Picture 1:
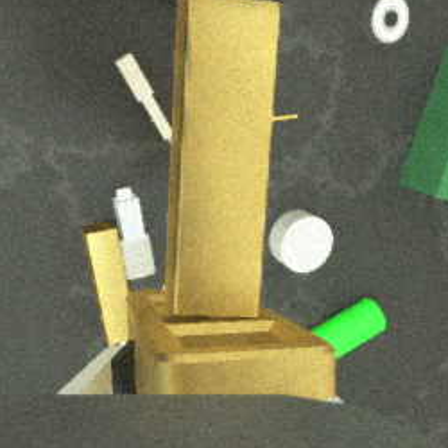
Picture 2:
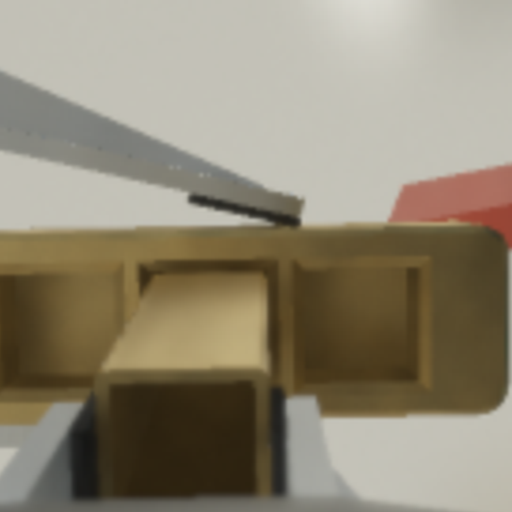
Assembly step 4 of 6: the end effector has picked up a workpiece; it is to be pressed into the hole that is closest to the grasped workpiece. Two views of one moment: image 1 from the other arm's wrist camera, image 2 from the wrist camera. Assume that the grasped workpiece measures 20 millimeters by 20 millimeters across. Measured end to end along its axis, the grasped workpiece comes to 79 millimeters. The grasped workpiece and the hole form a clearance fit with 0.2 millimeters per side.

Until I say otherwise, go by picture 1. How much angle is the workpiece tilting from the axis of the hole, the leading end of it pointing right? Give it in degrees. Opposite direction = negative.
-4
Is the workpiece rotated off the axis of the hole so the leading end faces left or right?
left
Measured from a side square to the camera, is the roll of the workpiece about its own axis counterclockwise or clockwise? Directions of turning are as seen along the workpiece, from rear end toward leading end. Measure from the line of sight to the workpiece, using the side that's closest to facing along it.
counterclockwise
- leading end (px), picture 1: (209, 309)
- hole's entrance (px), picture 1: (209, 312)
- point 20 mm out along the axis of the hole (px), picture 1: (208, 228)
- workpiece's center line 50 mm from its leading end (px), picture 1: (221, 91)
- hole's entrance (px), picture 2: (209, 329)
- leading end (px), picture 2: (210, 330)
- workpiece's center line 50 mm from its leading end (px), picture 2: (196, 395)
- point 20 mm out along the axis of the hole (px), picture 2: (206, 343)
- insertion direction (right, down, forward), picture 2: [-0.03, -0.15, 0.99]
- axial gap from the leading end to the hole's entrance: 1 mm
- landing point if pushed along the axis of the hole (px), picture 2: (210, 329)
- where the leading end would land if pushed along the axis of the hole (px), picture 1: (209, 312)
